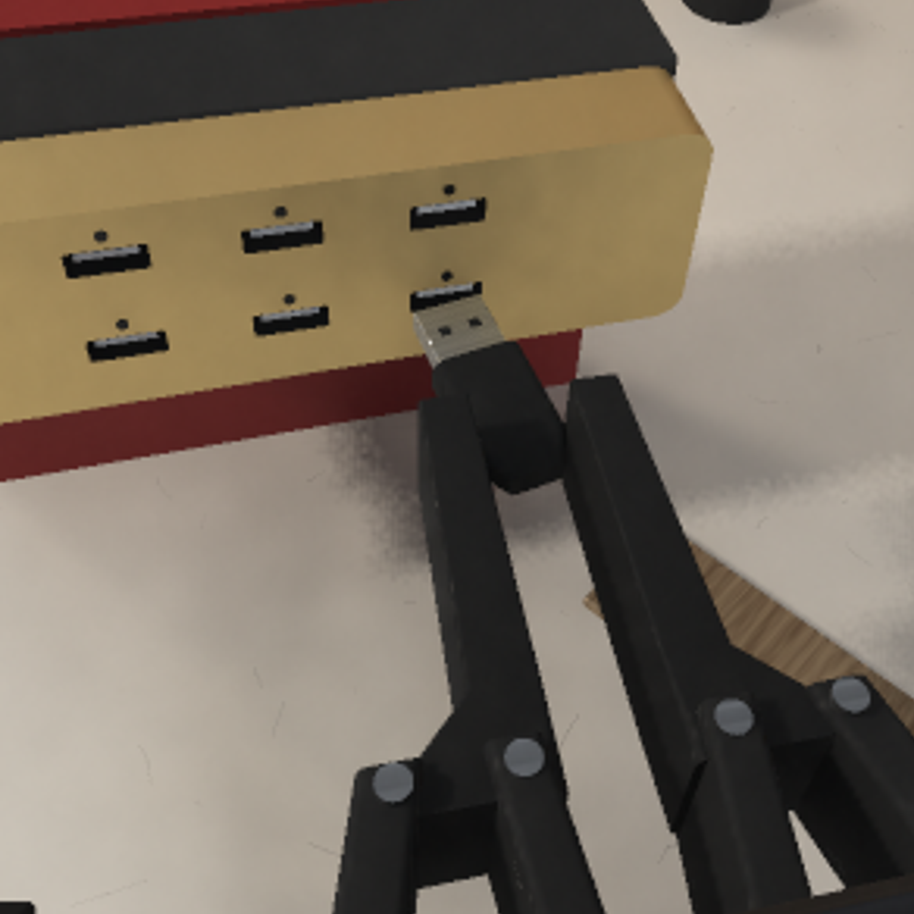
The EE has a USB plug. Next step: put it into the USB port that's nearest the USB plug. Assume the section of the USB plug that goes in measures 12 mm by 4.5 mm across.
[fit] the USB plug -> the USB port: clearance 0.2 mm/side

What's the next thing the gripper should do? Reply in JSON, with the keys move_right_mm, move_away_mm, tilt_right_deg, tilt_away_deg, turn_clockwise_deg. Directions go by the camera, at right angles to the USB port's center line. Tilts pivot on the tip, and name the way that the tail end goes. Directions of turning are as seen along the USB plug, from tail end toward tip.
{"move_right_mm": 0.7, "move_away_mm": 1.3, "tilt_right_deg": -8, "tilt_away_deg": -5, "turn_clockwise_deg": 0}
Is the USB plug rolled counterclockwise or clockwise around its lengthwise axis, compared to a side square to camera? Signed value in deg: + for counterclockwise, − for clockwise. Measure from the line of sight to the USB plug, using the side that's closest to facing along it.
-20
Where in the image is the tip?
(446, 311)
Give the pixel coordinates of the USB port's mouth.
(446, 297)
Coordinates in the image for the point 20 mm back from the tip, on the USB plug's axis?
(494, 400)
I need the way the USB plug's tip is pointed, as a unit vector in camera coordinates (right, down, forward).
[-0.41, -0.71, 0.57]
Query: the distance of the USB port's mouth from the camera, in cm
21.5 cm
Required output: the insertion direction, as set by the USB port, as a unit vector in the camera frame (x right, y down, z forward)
[-0.27, -0.71, 0.65]
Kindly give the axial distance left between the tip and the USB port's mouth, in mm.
4.3
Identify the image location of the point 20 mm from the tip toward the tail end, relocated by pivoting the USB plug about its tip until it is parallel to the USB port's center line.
(476, 400)
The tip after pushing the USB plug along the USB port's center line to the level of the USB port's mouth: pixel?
(440, 293)
